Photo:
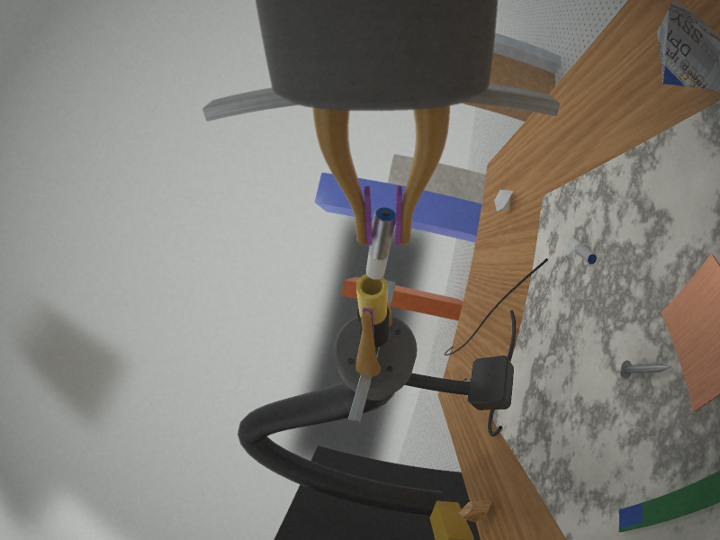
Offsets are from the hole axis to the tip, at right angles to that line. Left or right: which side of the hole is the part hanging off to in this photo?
right

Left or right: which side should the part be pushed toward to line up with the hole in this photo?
left

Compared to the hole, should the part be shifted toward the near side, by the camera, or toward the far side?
Toward the near side, 4.5 mm.

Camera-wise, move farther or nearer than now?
Nearer

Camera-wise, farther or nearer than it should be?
Farther

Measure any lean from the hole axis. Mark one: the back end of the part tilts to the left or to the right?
right

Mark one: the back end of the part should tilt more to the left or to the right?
left
